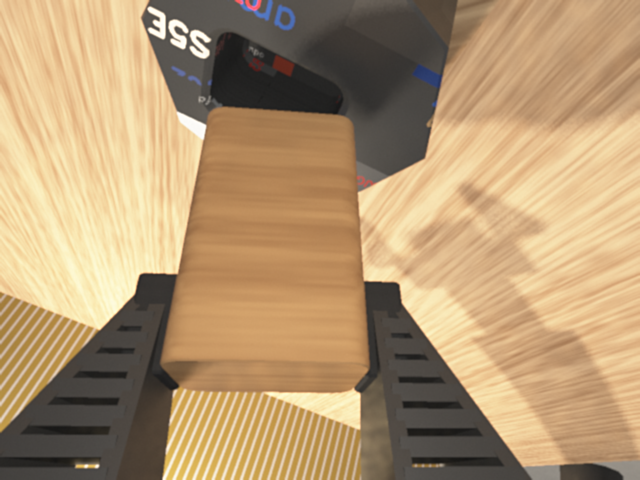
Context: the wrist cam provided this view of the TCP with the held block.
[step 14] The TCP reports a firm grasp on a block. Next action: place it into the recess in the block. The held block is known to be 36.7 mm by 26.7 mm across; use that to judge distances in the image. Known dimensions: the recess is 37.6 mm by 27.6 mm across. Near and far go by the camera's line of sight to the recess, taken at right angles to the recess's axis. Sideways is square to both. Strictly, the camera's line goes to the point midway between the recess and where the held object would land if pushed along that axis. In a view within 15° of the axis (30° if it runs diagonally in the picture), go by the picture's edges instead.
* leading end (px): [281, 148]
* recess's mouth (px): [271, 101]
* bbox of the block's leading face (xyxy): [204, 104, 356, 183]
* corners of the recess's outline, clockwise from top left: [215, 28], [347, 94], [315, 160], [205, 108]
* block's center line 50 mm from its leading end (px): [270, 328]
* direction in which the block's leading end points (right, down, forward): [-0.01, -0.86, 0.51]
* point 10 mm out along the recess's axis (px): [258, 123]
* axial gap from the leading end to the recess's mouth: 15.2 mm
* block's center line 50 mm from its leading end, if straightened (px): [199, 311]
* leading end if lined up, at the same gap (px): [251, 135]
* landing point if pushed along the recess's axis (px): [298, 114]

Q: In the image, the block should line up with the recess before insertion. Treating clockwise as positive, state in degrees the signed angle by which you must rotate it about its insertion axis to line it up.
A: +14°

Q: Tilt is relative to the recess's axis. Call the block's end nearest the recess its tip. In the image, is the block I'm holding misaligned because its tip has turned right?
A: No

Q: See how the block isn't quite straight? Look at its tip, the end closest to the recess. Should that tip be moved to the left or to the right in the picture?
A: Right
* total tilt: 17 degrees
